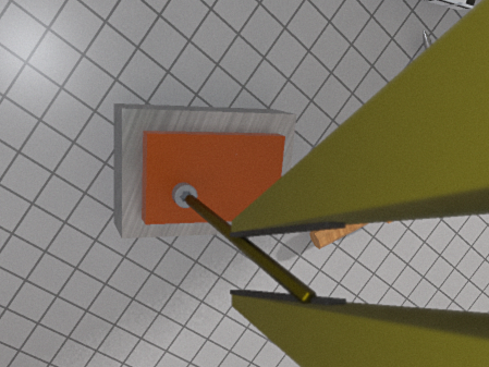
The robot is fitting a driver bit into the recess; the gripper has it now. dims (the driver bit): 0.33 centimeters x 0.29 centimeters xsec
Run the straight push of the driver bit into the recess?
Not yet. Roll the driver bit 3° counterclockwise, as seen from its tail end. Then slide it straight in.
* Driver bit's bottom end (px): (189, 199)
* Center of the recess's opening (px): (186, 196)
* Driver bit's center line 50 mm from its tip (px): (255, 254)
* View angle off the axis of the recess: 21°
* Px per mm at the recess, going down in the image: 3.1
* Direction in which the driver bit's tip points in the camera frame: [-0.35, -0.32, 0.88]
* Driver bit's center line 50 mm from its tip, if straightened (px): (250, 255)
